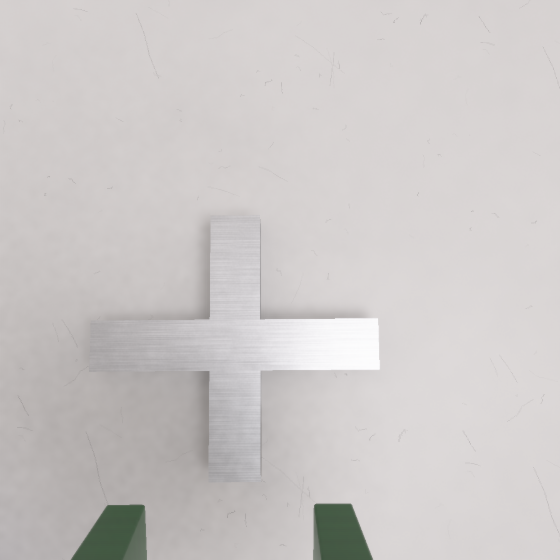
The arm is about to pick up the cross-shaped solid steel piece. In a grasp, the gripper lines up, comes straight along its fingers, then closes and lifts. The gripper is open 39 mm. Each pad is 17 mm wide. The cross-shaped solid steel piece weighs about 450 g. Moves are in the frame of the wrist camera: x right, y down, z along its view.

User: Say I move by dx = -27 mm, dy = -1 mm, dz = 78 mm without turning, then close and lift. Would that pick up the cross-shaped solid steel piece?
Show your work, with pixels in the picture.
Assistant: Open fingertips: (127, 434) and (230, 433)
Their height above the table: 10 mm
Way in: a finger hits the cross-shaped solid steel piece at (251, 463).
Answer: No

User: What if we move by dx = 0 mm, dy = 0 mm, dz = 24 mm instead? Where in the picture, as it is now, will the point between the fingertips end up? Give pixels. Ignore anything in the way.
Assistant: (238, 495)
